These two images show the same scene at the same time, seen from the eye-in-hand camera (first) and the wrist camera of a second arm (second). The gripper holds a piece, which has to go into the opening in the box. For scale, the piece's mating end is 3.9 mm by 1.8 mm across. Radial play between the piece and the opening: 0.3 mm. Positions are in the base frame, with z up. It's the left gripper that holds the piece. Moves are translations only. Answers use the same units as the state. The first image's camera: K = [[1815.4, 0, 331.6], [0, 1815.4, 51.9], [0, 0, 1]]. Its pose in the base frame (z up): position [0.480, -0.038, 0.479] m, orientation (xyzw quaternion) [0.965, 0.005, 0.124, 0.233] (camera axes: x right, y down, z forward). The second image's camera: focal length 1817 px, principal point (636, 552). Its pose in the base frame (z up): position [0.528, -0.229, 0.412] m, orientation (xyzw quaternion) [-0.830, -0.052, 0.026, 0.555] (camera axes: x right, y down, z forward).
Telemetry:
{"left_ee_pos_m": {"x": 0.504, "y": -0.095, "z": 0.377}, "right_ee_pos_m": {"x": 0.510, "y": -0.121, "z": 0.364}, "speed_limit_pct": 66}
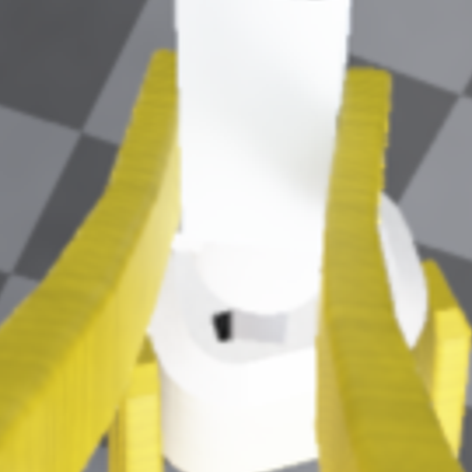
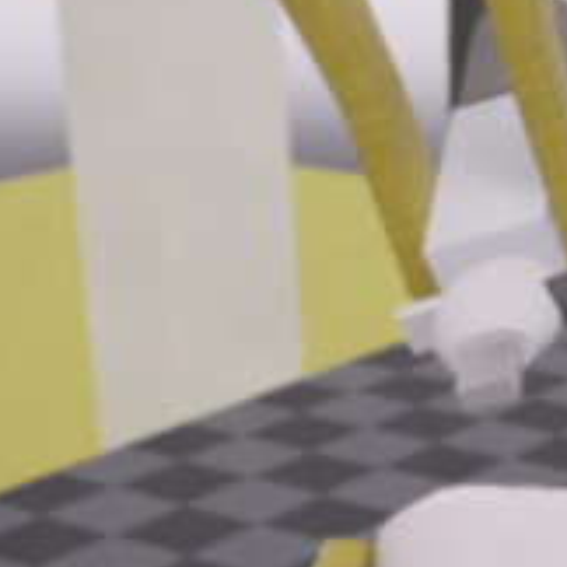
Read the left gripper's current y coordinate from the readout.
-0.095 m
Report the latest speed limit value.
66%
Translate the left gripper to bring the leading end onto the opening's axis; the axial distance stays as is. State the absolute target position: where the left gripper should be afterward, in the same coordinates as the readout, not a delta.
{"x": 0.503, "y": -0.093, "z": 0.375}
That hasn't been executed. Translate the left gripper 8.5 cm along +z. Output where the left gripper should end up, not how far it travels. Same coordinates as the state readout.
{"x": 0.504, "y": -0.095, "z": 0.462}
